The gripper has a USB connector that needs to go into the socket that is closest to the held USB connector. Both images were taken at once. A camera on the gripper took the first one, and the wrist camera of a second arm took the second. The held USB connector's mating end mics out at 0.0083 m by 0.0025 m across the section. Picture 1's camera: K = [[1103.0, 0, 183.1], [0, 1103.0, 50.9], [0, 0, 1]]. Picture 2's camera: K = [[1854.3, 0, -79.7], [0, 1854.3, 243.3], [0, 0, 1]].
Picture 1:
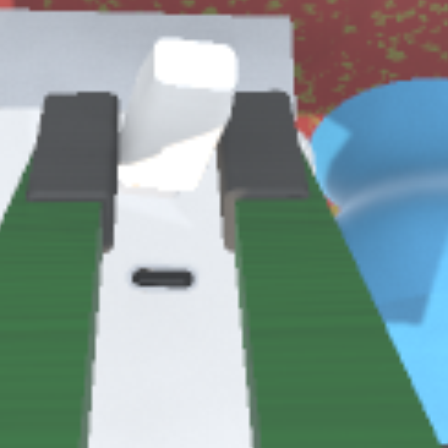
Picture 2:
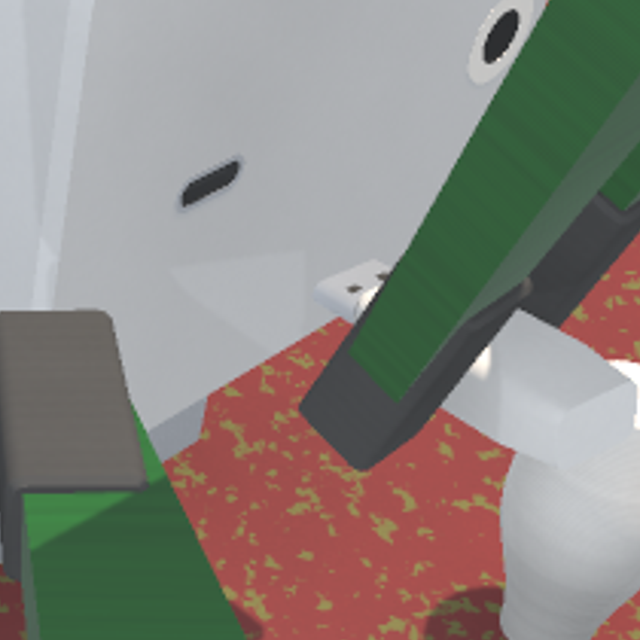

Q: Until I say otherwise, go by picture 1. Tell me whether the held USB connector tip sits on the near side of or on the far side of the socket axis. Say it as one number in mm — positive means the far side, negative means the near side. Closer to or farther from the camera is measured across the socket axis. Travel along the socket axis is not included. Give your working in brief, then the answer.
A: Picture 1: leading end at (147, 188), socket at (162, 278)
Picture 2: leading end at (344, 280), socket at (210, 183)
Let g be the gap along the axis, d the offset away from picture 1's camera, and s the offset to the right in picture 1
s ≈ -1.7 mm
In picture 1 it looks 11.6 mm out along the axis: 0.56 g + 0.83 d + 0.01 s = 11.6
In picture 2 it looks 15.7 mm out along the axis: 0.87 g + 0.33 d - 0.36 s = 15.7
Solving: g = 16.2 mm, d = 3.1 mm
Answer: 3.1

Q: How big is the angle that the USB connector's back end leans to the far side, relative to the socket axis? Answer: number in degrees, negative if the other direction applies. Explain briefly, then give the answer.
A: Leading end at (147, 188)
30 mm back along its center line: (193, 68)
If it were straight, that would be at (142, 22)
The difference has a component of 39.4 px to the near side
At about 6.25 px/mm, that's 39.4 / 6.25 = 6.3 mm
Its back end leans asin(6.3 / 30) = 12° that way, so its leading end points to the far side
Answer: -12

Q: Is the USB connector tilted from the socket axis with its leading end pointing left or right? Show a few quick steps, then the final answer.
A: Leading end at (147, 188)
30 mm back along its center line: (193, 68)
If it were straight, that would be at (142, 22)
The difference has a component of 49.3 px right
At about 8.98 px/mm, that's 49.3 / 8.98 = 5.5 mm
Its back end leans asin(5.5 / 30) = 11° that way, so its leading end points left
Answer: left

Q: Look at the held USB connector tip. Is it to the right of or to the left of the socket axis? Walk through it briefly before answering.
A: Leading end at (147, 188), socket at (162, 278)
Gap along the axis ≈ 16.1 mm
Pushed straight in, it lands at (150, 259)
Its miss has a component of 12.1 px left
Scale that way ≈ 7.09 px/mm
Offset = 12.1 / 7.09 = 1.7 mm
Answer: left

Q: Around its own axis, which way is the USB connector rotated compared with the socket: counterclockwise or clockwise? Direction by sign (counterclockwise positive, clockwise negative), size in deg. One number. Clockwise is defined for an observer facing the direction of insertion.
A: 3
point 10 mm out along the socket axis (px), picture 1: (161, 235)
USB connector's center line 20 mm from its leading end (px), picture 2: (500, 369)
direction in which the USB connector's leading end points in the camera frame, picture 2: [-0.50, -0.37, 0.79]
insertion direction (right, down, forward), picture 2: [-0.66, -0.48, 0.58]
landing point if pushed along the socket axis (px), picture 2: (218, 202)

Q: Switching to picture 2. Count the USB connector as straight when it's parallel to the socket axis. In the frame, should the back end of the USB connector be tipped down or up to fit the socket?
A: down
